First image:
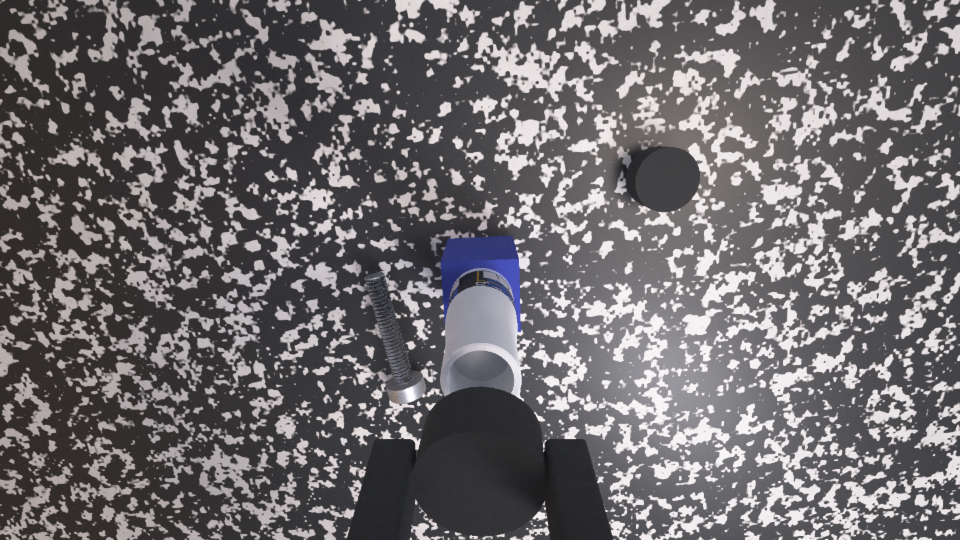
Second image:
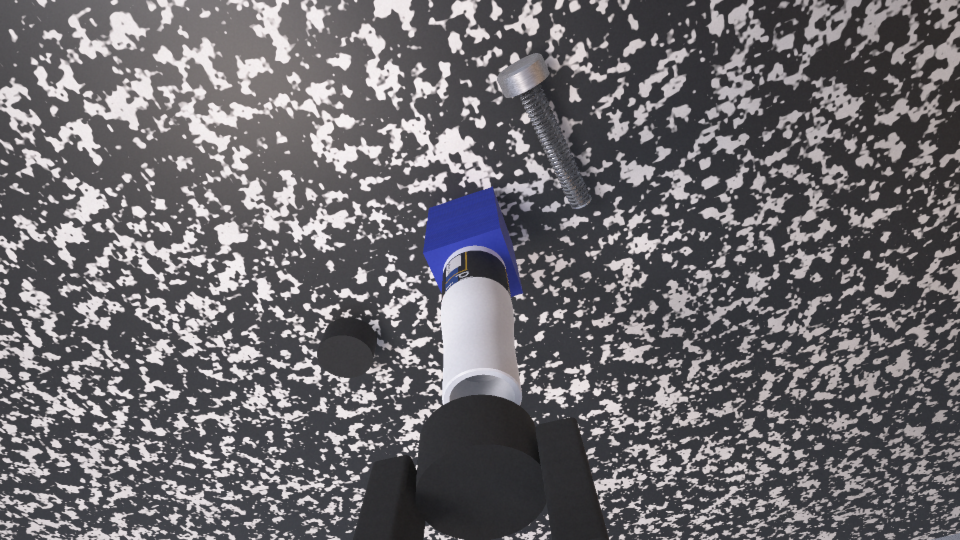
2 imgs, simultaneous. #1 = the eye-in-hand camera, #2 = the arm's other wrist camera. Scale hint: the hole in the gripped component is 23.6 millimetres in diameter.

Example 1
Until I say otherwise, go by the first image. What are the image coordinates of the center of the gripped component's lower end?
(482, 436)
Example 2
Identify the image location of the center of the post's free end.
(480, 381)
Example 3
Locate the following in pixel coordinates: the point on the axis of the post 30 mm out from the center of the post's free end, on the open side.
(480, 453)
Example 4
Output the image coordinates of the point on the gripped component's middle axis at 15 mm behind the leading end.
(478, 485)
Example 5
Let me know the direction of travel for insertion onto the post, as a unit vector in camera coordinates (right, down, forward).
[0.01, -0.28, 0.96]
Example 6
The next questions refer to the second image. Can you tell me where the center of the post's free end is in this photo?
(482, 399)
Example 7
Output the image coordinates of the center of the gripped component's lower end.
(478, 440)
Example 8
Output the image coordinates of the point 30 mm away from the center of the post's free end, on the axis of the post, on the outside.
(488, 500)
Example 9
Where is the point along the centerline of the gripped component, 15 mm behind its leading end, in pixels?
(482, 494)
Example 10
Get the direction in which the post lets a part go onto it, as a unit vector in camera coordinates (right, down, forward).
[-0.04, -0.50, 0.86]
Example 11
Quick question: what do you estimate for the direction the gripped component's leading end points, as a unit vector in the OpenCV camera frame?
[-0.06, -0.42, 0.91]
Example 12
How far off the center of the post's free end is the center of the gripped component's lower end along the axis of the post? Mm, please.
17.5 mm
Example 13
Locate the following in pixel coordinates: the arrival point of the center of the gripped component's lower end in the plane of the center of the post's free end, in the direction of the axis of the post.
(476, 387)
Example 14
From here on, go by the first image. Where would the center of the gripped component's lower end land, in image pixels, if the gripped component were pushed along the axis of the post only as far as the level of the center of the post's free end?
(482, 396)
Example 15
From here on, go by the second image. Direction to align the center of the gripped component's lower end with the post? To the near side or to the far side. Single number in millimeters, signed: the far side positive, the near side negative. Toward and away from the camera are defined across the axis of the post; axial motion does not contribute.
4.4
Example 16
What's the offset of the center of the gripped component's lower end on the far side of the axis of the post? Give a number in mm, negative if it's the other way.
-4.4
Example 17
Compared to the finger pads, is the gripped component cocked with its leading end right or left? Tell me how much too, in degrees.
Left, 3°
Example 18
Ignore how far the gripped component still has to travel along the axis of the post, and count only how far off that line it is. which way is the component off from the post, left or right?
left
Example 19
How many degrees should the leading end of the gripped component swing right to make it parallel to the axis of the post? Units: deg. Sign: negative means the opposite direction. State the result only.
1
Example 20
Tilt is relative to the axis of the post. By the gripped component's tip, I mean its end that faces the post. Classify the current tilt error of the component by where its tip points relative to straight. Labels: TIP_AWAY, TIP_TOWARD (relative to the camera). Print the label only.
TIP_AWAY
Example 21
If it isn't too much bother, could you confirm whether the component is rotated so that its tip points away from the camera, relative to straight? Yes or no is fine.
Yes
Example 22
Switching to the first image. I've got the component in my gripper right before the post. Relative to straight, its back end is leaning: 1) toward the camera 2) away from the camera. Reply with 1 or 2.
2
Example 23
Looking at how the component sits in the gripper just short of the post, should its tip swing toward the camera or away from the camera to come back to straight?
Its tip should swing 5° away from the camera.
